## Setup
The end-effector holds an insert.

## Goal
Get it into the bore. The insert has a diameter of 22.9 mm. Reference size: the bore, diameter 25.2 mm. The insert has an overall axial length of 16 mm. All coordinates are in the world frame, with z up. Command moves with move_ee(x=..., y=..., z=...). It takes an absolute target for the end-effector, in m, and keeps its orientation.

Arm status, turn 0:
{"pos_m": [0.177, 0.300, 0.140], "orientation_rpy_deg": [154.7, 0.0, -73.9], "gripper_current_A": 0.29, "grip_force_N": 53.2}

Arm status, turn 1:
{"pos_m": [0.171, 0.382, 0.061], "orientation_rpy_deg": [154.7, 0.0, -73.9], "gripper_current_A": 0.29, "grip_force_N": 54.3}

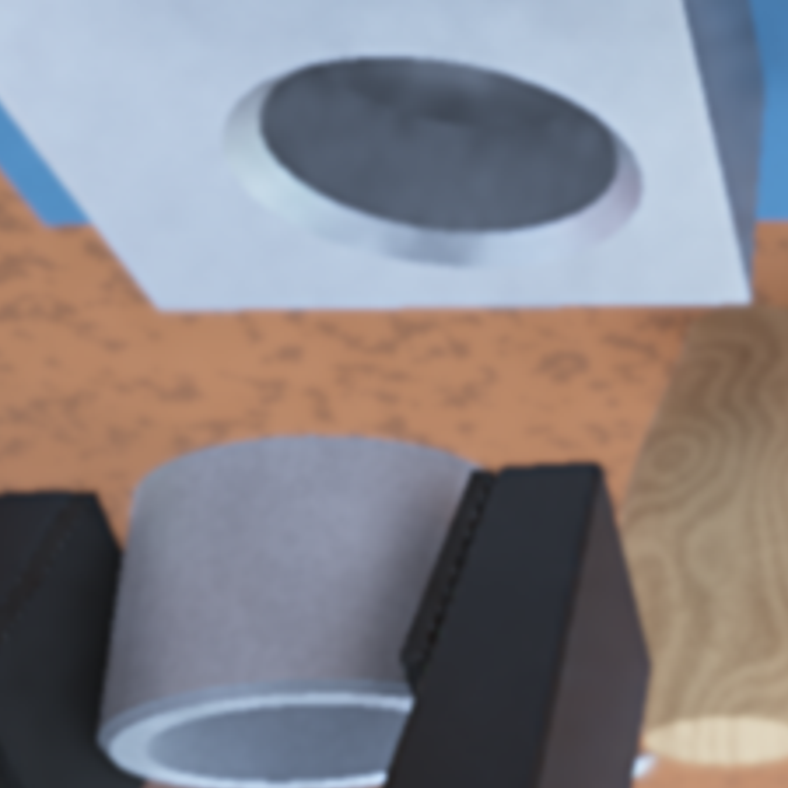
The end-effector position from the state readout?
[0.171, 0.382, 0.061]
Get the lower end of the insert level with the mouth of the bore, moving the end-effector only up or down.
move_ee(x=0.171, y=0.382, z=0.035)
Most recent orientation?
[154.7, 0.0, -73.9]
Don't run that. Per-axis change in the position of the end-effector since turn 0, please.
[-0.006, 0.082, -0.079]
